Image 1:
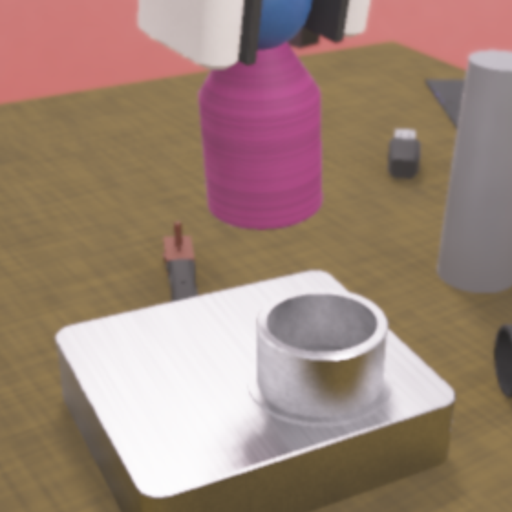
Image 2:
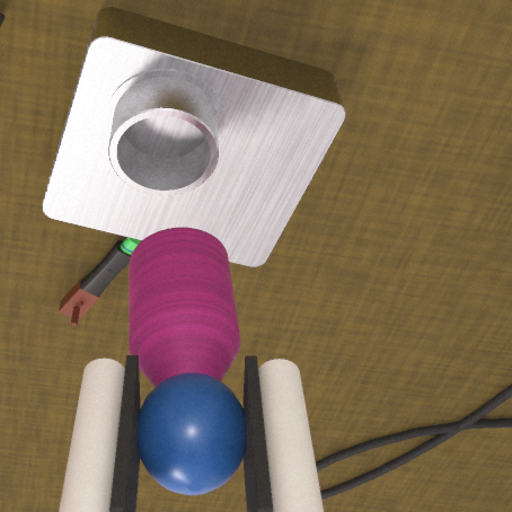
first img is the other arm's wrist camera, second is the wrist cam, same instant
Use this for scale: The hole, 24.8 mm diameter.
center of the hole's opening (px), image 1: (322, 321)
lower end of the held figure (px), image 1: (265, 203)
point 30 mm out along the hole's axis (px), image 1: (326, 197)
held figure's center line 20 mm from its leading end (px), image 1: (260, 115)
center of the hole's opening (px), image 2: (163, 154)
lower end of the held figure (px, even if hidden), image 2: (178, 262)
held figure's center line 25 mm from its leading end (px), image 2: (185, 347)
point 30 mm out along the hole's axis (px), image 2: (159, 235)
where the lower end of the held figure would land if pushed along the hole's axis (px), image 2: (180, 193)
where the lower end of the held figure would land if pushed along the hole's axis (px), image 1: (265, 305)

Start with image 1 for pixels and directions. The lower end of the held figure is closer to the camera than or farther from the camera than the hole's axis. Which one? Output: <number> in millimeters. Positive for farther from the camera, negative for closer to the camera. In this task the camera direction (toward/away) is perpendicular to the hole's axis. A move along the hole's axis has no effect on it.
6.4

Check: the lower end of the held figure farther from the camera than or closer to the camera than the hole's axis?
farther

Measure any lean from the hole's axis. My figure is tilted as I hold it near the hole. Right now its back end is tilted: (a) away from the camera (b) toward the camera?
b

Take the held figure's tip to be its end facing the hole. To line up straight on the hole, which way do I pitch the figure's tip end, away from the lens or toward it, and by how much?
Toward the lens, 3°

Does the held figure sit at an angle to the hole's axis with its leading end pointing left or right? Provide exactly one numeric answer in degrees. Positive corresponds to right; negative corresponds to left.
3

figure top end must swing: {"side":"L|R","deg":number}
{"side":"R","deg":3}
